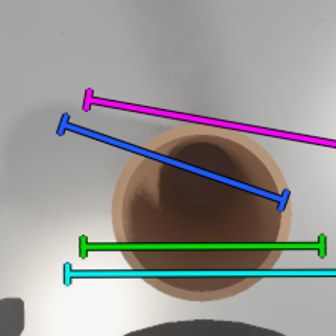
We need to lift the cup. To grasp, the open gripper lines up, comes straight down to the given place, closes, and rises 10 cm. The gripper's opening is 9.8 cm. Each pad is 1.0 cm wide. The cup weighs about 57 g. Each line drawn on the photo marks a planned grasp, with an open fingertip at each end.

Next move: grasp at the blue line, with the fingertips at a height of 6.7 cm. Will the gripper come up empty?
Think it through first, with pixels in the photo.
Open fingertips: [63, 124] and [283, 200]
Way in: clear.
The fingers overlap it by 4.2 cm from their tips.
Width at the pads: 6.2 cm
Once gripped, the pads press on it head-on.
Weight: about 57 g
Center of mass: [201, 188], 0.9 cm horizontally from the middle of where it's gripped
The pads can hold that.
Answer: No.
